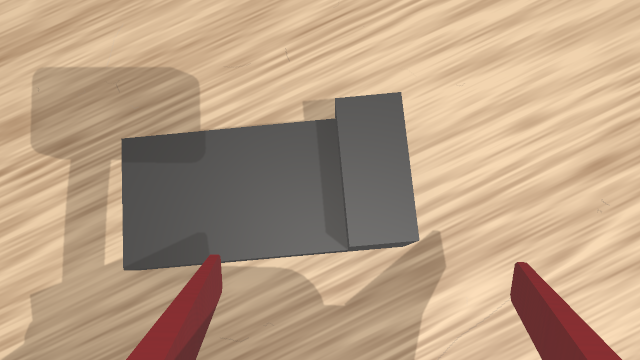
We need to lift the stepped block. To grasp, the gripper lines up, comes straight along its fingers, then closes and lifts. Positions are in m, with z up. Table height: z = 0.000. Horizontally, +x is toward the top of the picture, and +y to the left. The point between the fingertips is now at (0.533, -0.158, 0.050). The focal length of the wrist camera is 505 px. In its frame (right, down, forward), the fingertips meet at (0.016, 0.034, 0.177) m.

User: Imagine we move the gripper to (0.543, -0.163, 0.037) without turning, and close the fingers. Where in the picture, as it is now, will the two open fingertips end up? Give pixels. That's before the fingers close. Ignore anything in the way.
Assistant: (244, 245) and (513, 252)

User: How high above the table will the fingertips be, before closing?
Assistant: 0.037 m

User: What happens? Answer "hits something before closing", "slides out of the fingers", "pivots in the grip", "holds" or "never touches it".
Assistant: holds

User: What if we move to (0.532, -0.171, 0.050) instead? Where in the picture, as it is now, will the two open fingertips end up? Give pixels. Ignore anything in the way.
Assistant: (258, 274) and (551, 282)

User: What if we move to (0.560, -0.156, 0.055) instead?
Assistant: (216, 194) and (507, 200)
